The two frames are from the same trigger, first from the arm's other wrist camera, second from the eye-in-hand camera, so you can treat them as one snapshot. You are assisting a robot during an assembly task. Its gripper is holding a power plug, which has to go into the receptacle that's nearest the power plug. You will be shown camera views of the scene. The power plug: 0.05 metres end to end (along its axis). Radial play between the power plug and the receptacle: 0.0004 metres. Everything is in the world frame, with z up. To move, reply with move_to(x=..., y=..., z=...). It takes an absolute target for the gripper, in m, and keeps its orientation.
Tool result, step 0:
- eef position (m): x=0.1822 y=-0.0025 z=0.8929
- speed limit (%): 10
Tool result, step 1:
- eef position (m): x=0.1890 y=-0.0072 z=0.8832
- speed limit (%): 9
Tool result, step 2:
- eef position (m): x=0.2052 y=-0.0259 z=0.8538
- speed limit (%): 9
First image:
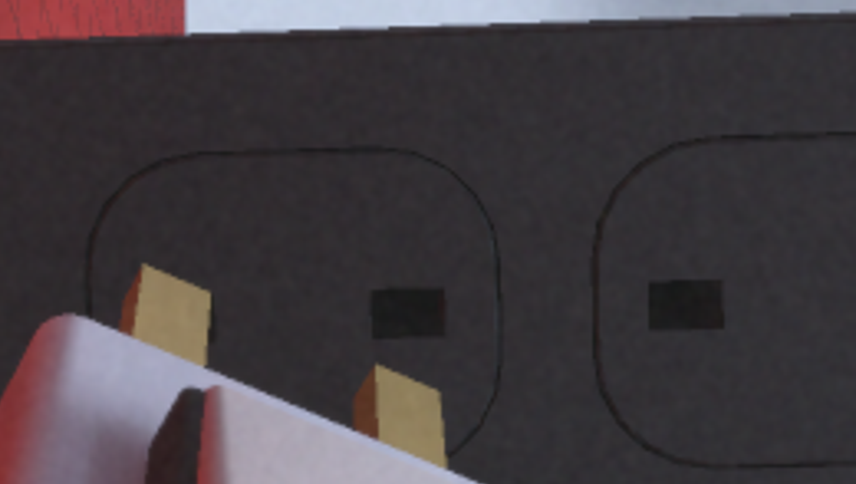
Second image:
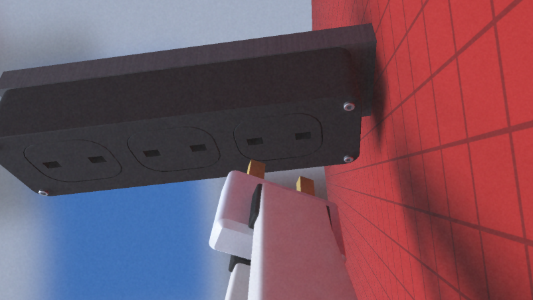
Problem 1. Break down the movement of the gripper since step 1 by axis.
x=0.0162 y=-0.0187 z=-0.0294
